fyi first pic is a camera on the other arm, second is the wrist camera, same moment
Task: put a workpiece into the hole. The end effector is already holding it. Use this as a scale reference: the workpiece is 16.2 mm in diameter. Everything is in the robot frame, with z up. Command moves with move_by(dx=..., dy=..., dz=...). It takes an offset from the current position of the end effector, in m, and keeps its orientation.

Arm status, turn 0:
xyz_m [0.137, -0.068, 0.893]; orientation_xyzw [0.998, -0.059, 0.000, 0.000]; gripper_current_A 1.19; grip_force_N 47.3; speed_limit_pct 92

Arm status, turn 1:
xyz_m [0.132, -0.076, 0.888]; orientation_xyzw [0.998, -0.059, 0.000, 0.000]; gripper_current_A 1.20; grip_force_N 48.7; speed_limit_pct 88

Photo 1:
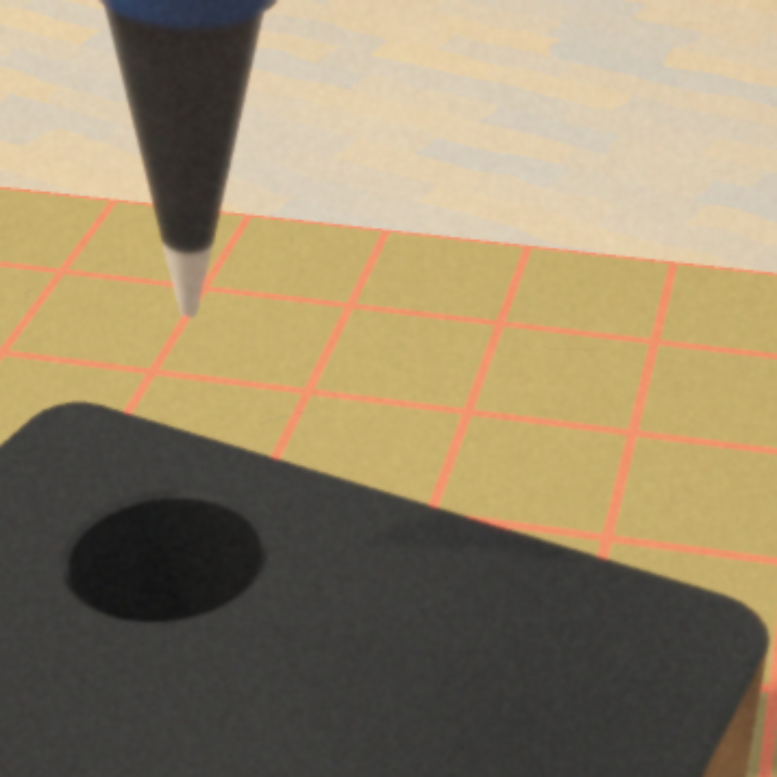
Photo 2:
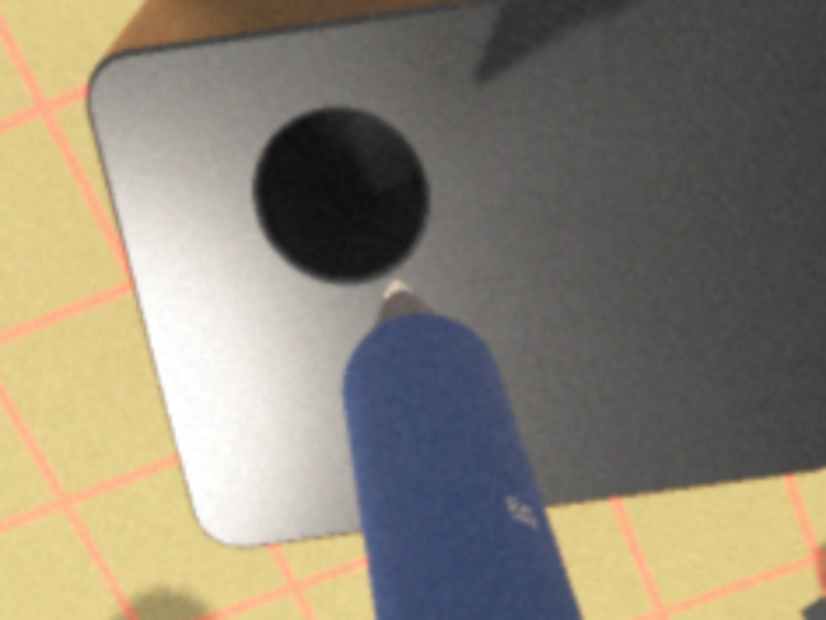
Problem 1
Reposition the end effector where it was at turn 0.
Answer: move_by(dx=0.005, dy=0.008, dz=0.005)
